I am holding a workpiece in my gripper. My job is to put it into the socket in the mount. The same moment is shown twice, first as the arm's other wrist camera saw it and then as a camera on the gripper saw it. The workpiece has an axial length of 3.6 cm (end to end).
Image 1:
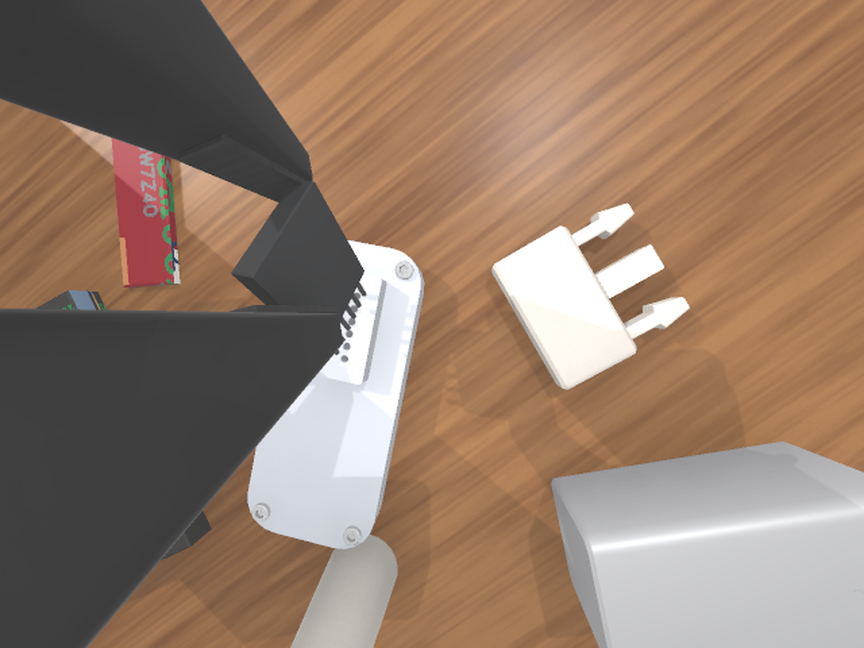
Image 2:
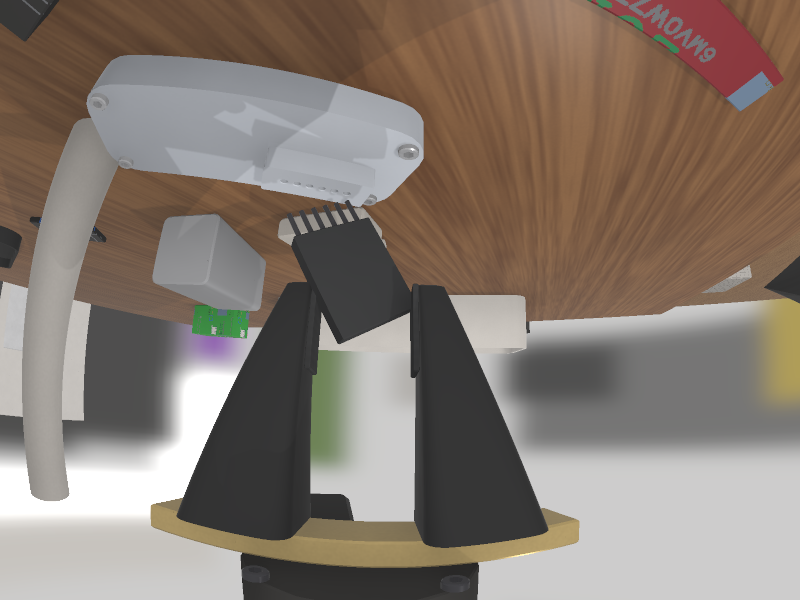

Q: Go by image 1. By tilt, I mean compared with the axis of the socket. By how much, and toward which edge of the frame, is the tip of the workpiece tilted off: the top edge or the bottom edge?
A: 30° toward the bottom edge
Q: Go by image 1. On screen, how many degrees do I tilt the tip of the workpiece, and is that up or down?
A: 30°, up
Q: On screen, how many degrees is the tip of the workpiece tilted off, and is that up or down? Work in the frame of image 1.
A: 30°, down
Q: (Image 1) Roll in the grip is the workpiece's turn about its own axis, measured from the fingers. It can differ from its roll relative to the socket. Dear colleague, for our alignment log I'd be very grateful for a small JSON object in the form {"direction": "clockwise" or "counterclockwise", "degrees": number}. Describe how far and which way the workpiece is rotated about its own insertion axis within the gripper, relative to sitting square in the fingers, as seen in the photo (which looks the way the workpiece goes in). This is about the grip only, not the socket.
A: {"direction": "clockwise", "degrees": 25}
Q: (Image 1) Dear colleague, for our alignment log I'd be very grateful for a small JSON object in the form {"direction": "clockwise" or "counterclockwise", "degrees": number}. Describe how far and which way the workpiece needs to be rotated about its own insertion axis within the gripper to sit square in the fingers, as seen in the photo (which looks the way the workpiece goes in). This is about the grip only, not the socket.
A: {"direction": "counterclockwise", "degrees": 25}
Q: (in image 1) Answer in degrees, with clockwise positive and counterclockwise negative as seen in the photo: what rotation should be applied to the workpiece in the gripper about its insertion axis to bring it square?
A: -25°
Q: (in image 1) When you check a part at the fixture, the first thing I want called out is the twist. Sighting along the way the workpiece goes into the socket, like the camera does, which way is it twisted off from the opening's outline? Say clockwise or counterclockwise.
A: clockwise
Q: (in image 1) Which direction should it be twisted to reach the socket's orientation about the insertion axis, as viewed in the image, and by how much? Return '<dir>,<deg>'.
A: counterclockwise,3
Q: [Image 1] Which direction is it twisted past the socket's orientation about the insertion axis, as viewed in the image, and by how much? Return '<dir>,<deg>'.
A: clockwise,3
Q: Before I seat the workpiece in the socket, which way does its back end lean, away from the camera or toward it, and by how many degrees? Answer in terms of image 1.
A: Away from the camera, by 4 degrees.
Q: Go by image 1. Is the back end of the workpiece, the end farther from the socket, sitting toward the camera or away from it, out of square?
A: Away from it
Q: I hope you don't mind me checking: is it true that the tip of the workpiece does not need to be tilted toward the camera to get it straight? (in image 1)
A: Yes
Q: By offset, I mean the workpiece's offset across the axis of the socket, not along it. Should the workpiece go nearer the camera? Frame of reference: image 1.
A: No
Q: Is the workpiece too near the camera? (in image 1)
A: Yes
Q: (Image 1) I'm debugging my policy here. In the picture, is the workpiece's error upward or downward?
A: Upward
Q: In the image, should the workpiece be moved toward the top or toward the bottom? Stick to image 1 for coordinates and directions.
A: Bottom
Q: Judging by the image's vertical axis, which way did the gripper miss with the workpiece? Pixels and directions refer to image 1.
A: Up
